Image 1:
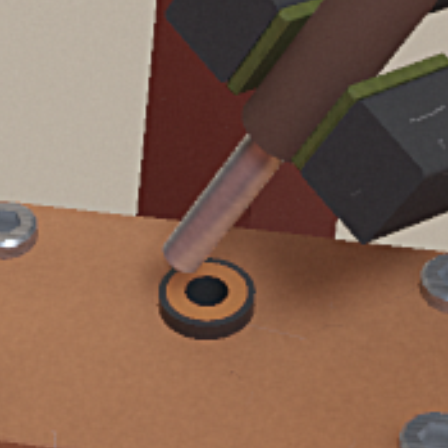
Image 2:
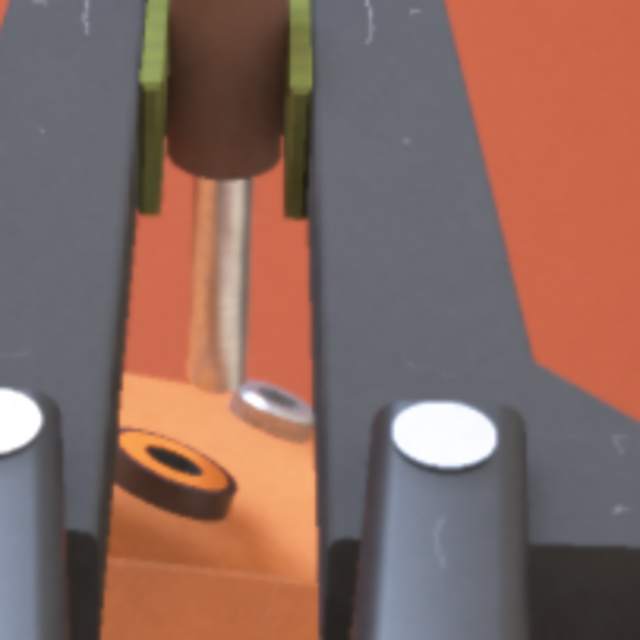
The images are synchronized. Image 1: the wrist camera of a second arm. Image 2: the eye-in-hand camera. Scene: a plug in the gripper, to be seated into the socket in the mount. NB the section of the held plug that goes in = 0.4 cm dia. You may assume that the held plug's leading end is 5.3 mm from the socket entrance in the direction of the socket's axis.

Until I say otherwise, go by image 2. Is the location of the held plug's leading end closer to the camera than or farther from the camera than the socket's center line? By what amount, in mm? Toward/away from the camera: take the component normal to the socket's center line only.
farther, 2.9 mm

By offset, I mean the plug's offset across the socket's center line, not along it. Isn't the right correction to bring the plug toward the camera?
Yes

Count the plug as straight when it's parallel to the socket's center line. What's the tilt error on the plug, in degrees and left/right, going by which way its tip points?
18° right

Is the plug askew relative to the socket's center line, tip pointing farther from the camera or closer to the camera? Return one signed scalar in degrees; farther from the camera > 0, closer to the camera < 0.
23

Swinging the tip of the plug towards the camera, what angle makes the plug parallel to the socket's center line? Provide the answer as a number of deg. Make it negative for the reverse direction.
23

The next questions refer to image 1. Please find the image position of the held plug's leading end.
[178, 260]

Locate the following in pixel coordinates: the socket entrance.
[206, 291]

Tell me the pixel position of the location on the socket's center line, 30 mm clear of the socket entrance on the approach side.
[210, 35]

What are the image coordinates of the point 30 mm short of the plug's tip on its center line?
[354, 32]

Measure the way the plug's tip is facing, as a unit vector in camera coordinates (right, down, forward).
[-0.43, 0.57, 0.71]

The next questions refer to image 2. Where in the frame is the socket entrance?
[173, 461]

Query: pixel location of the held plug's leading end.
[217, 383]

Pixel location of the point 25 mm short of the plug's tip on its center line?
[227, 54]

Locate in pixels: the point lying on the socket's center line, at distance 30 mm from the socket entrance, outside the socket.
[352, 46]

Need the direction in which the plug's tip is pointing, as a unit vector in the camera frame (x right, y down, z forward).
[-0.03, 0.89, 0.45]

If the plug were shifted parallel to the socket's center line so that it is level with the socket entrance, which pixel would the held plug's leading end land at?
[187, 453]

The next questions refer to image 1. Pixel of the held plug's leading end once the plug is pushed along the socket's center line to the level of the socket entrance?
[178, 300]
